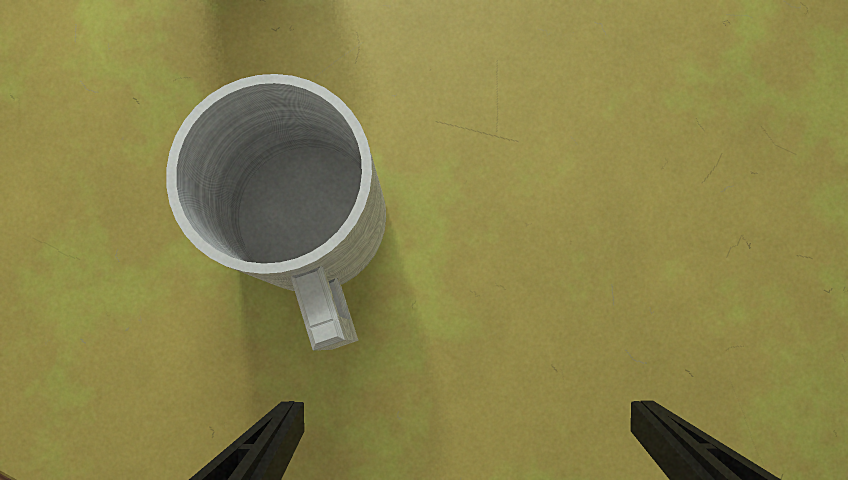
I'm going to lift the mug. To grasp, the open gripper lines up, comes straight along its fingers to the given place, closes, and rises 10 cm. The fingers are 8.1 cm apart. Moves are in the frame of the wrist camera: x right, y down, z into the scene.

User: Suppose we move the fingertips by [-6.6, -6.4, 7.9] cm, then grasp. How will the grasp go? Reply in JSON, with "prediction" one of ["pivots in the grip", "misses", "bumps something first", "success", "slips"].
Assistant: {"prediction": "success"}

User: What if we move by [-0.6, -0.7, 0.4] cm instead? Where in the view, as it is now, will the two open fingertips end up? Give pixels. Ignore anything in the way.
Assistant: [285, 382] and [602, 382]

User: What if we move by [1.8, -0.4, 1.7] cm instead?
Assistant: [381, 384] and [675, 384]

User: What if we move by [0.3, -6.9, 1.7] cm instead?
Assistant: [328, 147] and [621, 146]

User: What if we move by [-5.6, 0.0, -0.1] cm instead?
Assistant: [75, 417] and [403, 417]

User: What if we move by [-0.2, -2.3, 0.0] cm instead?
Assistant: [296, 323] and [622, 322]

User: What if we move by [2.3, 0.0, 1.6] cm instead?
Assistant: [400, 400] and [696, 399]
